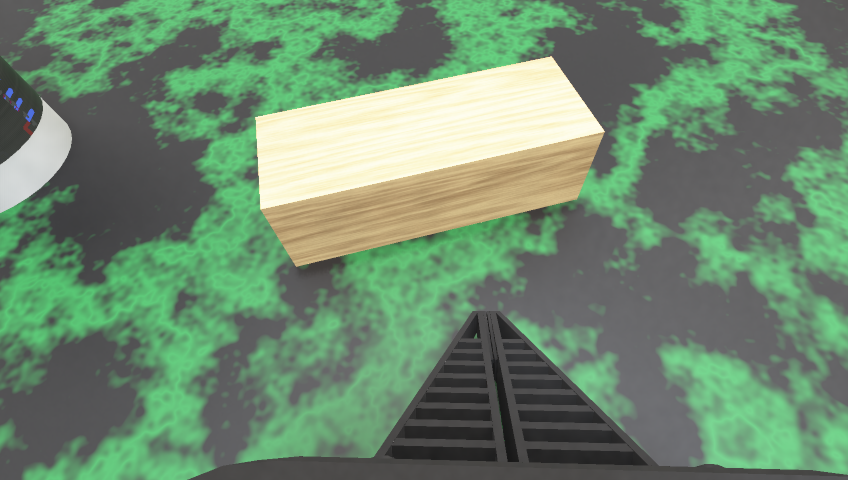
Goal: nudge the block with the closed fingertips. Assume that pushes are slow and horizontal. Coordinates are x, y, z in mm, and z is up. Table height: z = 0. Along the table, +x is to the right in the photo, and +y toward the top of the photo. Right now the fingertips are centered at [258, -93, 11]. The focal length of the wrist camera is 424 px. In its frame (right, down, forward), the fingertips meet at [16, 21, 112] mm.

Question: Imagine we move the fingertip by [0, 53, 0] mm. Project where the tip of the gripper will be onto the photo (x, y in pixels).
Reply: [472, 169]

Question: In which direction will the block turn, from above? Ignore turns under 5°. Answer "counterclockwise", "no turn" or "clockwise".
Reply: counterclockwise

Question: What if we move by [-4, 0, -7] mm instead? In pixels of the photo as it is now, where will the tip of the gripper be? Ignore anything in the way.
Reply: [470, 330]

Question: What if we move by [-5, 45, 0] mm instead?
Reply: [459, 188]
